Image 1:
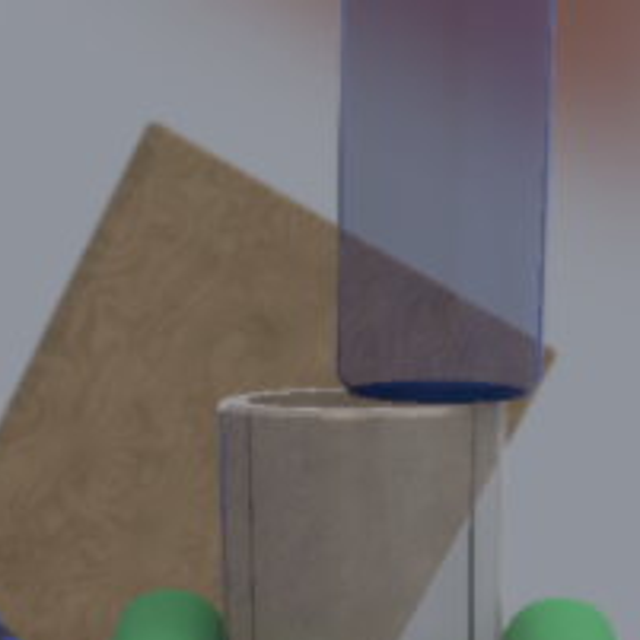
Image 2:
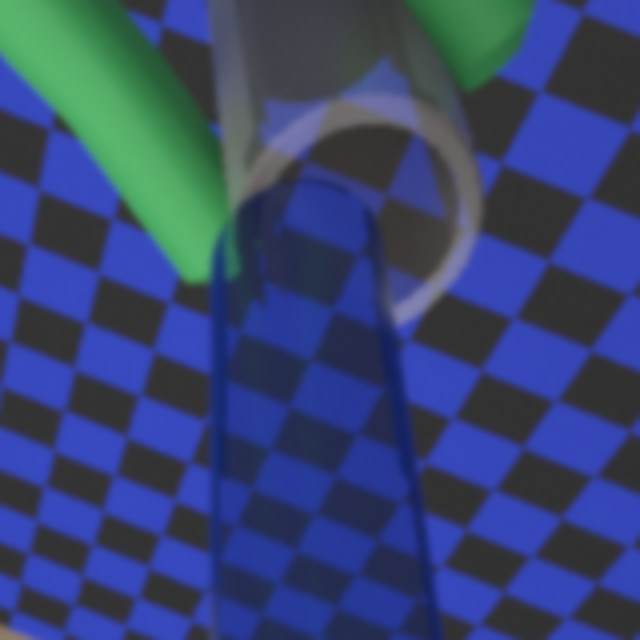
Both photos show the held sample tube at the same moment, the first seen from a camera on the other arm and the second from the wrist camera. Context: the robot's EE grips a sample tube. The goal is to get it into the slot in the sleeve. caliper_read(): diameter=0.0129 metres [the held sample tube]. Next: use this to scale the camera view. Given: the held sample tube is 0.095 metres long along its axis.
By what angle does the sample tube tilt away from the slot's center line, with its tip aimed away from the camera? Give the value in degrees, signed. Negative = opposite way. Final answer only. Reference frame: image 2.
2
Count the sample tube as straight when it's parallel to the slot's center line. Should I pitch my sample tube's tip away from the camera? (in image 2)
No.
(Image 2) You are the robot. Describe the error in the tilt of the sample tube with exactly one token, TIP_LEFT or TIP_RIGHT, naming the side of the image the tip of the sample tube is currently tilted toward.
TIP_RIGHT
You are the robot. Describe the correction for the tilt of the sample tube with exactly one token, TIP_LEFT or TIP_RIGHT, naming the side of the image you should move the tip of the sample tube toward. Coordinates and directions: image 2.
TIP_LEFT
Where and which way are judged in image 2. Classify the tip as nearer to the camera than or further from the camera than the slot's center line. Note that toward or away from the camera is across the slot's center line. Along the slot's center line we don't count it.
Further
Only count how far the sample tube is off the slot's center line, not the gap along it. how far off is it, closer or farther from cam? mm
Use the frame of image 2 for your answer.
farther, 1.0 mm
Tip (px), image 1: [438, 391]
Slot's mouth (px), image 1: [360, 398]
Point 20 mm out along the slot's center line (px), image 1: [358, 69]
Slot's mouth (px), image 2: [358, 225]
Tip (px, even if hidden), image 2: [296, 261]
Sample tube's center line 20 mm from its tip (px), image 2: [306, 394]
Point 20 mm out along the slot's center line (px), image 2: [389, 364]
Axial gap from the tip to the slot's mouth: 0.5 mm
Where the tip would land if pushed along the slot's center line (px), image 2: [295, 258]
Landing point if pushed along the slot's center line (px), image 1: [438, 399]
